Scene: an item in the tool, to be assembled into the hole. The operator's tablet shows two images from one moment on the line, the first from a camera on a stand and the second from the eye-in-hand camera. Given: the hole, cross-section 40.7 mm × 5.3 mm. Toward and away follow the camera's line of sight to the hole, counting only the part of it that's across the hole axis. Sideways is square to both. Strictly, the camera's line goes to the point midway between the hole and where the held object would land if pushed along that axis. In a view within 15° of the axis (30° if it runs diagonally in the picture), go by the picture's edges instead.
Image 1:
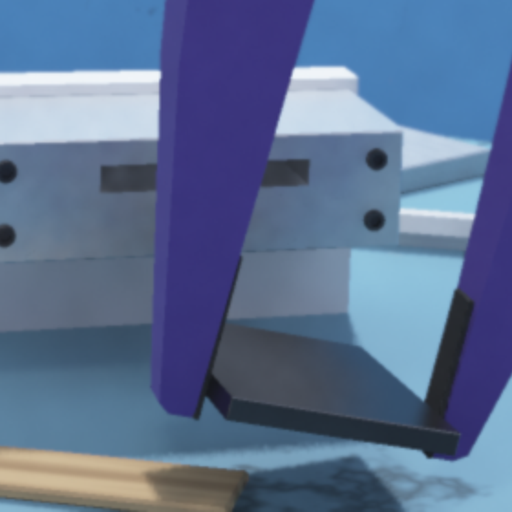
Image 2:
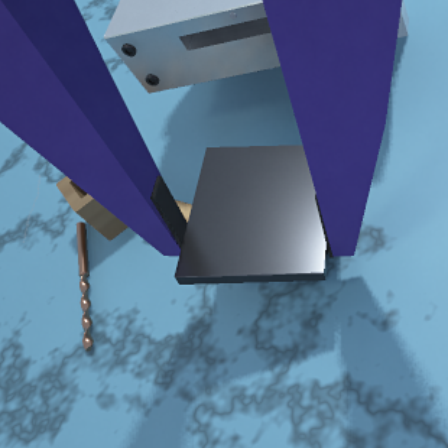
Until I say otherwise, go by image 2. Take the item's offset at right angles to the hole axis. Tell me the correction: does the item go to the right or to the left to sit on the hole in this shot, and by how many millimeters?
To the left, 16.0 millimeters

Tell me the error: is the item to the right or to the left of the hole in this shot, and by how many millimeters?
To the right, 16.0 millimeters

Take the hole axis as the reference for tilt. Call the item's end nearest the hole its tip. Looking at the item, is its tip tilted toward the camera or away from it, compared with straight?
away

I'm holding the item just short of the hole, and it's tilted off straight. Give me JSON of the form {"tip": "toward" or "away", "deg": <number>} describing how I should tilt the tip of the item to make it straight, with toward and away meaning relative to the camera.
{"tip": "toward", "deg": 3}

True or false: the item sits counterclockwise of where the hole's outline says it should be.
False.

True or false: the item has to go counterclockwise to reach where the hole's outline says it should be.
True.

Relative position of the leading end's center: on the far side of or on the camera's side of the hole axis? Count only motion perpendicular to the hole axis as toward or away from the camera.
Far side

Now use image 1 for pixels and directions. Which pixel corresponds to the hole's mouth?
(206,175)

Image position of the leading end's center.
(258,338)

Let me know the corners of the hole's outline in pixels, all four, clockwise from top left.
(100,165), (309,158), (308,185), (99,193)

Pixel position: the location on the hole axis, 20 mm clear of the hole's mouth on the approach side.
(229,202)

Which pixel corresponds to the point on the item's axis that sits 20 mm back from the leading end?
(291,372)

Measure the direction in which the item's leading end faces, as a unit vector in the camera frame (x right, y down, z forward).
[-0.33, -0.06, 0.94]

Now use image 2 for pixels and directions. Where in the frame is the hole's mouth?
(241,30)

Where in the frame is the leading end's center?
(271,149)

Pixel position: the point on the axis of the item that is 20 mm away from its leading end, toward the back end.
(263,197)

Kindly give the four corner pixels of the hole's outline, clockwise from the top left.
(178,36), (299,9), (306,24), (187,50)

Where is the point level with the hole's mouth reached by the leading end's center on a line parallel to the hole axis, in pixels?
(283,84)

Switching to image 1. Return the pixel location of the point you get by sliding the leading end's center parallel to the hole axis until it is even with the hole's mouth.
(221,288)
